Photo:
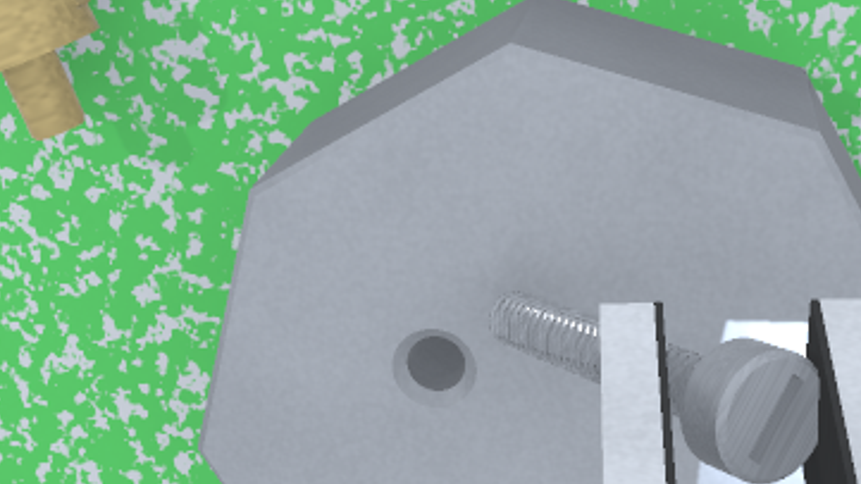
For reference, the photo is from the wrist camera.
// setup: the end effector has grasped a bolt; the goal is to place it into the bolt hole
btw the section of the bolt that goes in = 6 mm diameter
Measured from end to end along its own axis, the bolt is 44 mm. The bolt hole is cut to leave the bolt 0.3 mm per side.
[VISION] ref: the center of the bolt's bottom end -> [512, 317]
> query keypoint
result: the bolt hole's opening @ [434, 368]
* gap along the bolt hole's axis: 2 mm
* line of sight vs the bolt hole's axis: 25 deg

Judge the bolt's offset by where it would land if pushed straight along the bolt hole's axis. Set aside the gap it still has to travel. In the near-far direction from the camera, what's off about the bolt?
It's too near the camera.

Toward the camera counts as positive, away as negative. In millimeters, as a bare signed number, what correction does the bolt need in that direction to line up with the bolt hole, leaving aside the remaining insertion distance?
-10

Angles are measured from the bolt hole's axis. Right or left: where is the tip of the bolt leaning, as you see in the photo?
left

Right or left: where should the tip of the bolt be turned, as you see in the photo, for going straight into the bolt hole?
right
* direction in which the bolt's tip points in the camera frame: [-0.48, -0.21, 0.85]

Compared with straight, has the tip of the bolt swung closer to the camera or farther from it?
farther

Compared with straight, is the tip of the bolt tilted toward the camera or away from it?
The tip is tilted 22° away from the camera.
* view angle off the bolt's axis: 32 deg
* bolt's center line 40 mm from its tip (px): [746, 407]

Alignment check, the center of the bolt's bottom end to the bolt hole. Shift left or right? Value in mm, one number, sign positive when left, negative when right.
6
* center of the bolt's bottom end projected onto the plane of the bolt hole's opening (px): [514, 309]
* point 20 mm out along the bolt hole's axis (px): [401, 449]
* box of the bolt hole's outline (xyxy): [404, 341, 463, 395]
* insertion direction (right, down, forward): [0.13, -0.39, 0.91]
